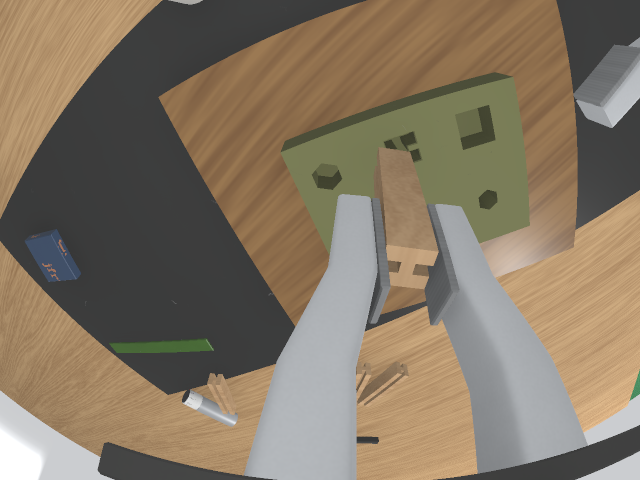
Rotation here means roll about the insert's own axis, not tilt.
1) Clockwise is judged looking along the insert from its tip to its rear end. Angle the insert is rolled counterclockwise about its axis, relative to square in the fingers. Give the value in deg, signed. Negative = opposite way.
0
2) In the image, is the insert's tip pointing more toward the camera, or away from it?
Away
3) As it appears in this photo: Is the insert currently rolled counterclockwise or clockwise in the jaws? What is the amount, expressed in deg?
0°
